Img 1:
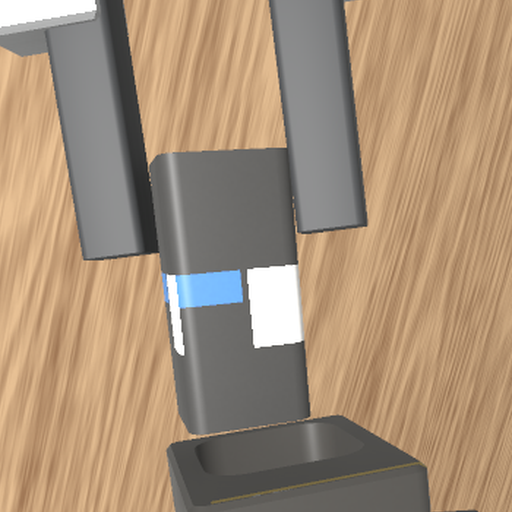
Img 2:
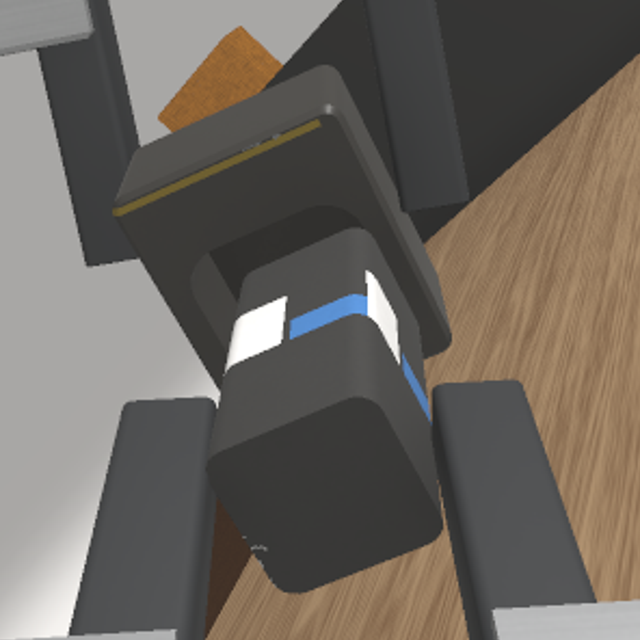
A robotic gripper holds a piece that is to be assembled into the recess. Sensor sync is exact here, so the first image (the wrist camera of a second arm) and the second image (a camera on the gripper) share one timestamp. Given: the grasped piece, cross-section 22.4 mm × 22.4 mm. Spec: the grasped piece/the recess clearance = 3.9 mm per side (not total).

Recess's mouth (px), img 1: (275, 446)
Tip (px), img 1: (242, 413)
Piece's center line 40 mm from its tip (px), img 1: (220, 198)
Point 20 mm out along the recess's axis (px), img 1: (263, 345)
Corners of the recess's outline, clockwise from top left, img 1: (190, 443), (327, 419), (374, 450), (209, 480)
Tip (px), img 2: (331, 308)
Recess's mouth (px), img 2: (300, 303)
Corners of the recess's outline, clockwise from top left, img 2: (175, 265), (345, 191), (421, 340), (259, 407)
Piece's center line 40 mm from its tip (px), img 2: (326, 462)
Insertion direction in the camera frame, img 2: [-0.04, -0.37, 0.93]
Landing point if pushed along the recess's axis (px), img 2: (330, 285)
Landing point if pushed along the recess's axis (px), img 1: (247, 452)

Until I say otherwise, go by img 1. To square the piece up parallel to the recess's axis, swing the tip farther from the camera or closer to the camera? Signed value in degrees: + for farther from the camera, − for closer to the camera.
-2.0

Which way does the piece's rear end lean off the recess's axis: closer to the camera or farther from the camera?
Closer

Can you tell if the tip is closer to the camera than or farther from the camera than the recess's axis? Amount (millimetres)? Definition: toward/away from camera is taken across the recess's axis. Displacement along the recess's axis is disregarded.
Closer, 2 mm

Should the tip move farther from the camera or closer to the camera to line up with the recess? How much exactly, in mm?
Farther, 2 mm

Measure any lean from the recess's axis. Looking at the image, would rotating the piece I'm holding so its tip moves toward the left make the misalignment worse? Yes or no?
Yes

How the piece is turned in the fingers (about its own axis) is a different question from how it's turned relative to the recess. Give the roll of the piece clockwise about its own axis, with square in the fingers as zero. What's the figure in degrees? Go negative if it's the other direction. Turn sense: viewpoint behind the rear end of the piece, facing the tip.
-23.8
